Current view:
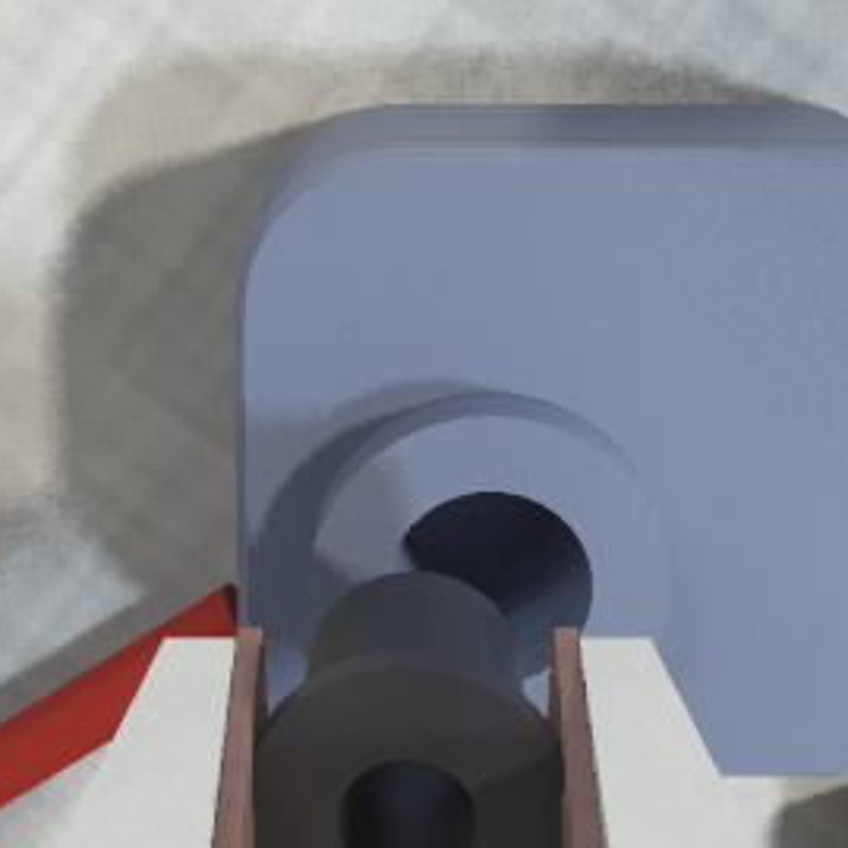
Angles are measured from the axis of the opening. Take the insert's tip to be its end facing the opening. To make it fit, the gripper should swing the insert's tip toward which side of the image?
Left
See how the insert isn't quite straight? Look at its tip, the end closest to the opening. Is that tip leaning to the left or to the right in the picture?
Right
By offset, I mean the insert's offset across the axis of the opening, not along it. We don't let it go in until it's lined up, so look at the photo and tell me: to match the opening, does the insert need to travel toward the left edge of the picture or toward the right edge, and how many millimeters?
Toward the right edge, 6 mm
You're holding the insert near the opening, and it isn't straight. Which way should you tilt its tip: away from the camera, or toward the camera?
away
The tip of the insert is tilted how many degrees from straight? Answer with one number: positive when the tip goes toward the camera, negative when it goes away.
+2°
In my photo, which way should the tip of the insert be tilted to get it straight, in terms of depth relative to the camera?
Away from the camera
